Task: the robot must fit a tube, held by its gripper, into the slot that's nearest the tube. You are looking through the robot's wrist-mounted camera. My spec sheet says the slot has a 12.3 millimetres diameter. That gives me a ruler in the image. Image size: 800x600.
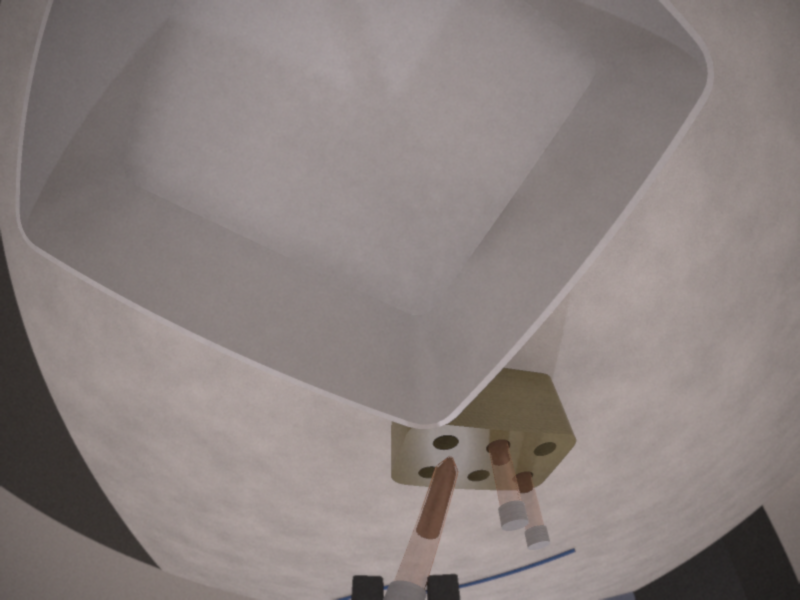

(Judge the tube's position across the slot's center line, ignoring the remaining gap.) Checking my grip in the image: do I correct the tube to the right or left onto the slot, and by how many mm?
Left, 1.3 mm

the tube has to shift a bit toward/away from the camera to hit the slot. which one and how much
away, 6.6 mm

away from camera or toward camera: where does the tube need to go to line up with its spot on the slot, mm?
away from camera, 6.6 mm

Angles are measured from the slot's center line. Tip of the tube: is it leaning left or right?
Right.

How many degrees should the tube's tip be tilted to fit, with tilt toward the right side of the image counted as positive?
-14.7°

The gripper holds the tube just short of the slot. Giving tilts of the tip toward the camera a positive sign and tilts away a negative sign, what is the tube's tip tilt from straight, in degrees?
-17.5°

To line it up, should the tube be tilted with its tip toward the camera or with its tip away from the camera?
Tilt it 17.5° with its tip toward the camera.

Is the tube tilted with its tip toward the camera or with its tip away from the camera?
It's tilted 17.5° with its tip away from the camera.
